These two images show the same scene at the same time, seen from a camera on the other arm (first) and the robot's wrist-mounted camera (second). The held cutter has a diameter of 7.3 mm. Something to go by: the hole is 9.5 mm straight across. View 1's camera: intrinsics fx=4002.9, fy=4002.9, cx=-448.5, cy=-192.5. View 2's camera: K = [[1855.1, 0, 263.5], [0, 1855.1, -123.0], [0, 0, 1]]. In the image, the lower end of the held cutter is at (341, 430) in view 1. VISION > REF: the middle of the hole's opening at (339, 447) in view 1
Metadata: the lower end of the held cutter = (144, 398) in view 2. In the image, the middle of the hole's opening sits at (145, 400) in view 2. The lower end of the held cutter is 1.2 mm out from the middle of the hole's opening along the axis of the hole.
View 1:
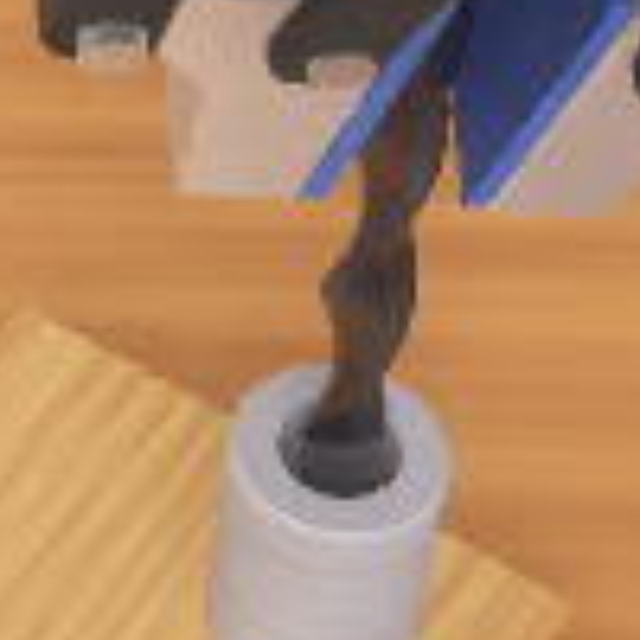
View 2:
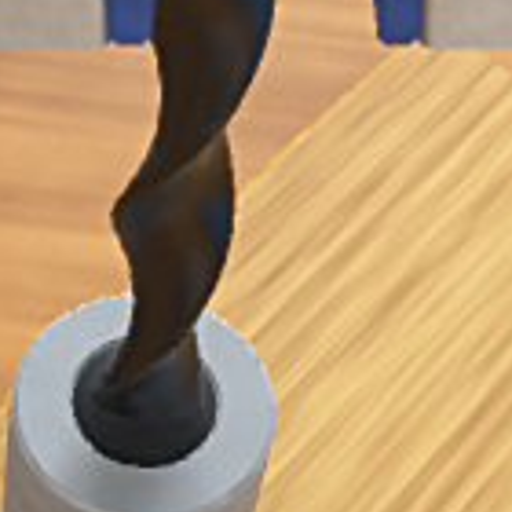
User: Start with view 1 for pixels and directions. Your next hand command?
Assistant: It's lined up and straight, so push it straight in.
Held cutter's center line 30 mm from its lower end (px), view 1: (389, 178)
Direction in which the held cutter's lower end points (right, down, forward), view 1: [0.02, 0.72, 0.69]
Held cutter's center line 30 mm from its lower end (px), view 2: (193, 80)
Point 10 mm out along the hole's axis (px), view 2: (160, 307)
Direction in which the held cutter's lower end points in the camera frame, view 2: [-0.13, 0.75, 0.65]
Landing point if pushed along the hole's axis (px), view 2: (142, 409)
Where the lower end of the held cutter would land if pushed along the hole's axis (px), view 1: (339, 439)
